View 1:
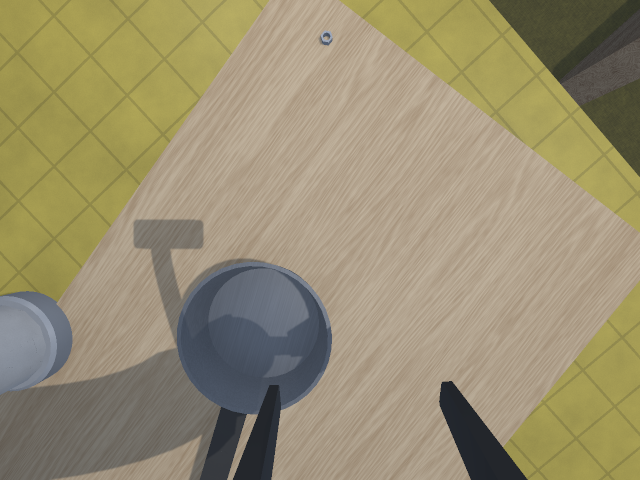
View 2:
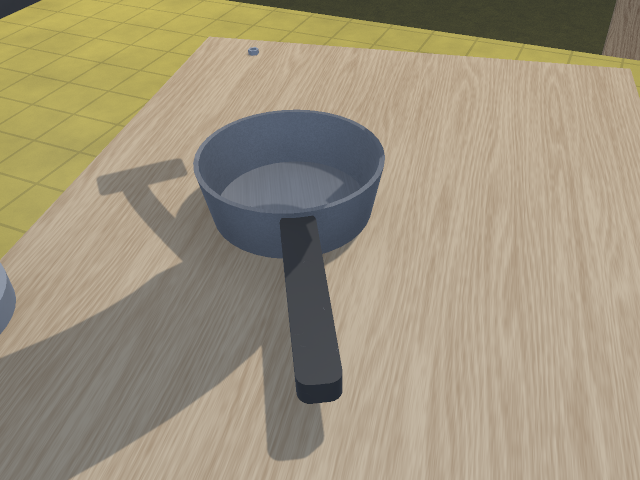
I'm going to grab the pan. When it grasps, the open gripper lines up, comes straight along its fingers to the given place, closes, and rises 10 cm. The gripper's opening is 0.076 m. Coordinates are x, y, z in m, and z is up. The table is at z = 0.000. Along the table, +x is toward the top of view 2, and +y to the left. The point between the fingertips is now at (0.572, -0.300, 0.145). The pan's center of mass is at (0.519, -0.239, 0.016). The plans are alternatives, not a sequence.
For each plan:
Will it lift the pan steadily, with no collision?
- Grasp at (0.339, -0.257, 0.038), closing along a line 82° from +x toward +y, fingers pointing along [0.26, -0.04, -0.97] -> No.
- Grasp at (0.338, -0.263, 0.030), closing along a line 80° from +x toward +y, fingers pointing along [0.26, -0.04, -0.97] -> No.
